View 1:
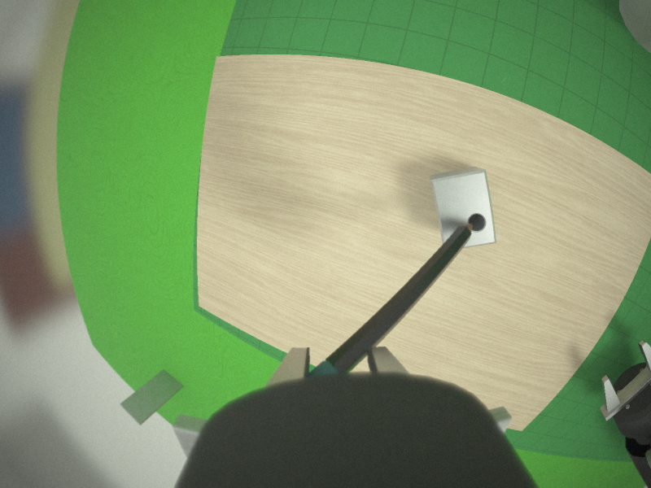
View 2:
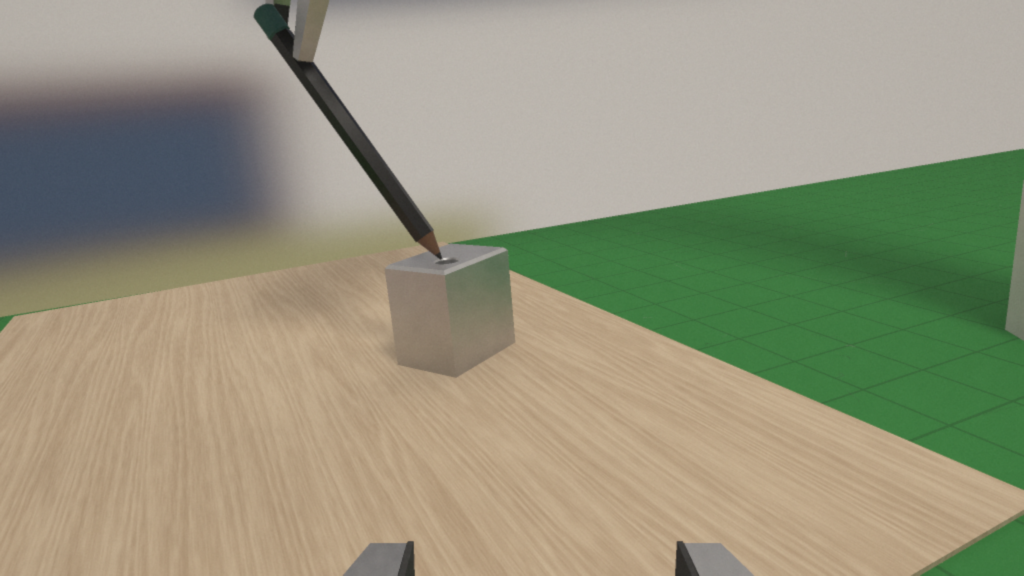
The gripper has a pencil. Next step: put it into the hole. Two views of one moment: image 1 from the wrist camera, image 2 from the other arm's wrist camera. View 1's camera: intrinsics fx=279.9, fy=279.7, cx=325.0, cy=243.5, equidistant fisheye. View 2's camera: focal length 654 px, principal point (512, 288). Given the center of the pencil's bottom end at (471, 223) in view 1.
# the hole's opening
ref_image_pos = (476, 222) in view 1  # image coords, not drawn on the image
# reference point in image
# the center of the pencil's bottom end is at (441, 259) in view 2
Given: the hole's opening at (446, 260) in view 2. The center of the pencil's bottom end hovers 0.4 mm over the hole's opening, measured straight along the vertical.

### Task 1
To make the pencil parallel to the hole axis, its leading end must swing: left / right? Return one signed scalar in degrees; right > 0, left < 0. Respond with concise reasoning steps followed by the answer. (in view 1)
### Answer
Leading end at (471, 223)
50 mm back along its center line: (436, 265)
If it were straight, that would be at (484, 248)
The difference has a component of 42.5 px left
At about 1.93 px/mm, that's 42.5 / 1.93 = 22.0 mm
Its back end leans asin(22.0 / 50) = 26° that way, so its leading end points right
So: -26

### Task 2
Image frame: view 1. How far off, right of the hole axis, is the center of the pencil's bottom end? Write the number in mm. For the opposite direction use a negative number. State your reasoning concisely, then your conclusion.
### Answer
Leading end at (471, 223), hole at (476, 222)
Gap along the axis ≈ 0.4 mm
Pushed straight in, it lands at (471, 223)
Its miss has a component of 4.8 px left
Scale that way ≈ 1.47 px/mm
Offset = 4.8 / 1.47 = 3.3 mm
So: -3.3

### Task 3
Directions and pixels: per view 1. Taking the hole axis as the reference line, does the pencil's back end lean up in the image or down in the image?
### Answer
down

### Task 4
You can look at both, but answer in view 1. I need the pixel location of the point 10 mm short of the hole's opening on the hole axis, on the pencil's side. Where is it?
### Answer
(478, 226)

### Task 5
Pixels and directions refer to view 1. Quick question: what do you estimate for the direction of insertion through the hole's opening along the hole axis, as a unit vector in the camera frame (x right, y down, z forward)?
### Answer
[0.37, -0.30, 0.88]

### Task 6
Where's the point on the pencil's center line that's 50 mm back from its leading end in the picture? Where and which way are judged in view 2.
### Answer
(378, 171)

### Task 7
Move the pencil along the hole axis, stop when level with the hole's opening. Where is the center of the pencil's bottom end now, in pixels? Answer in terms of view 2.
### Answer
(441, 260)
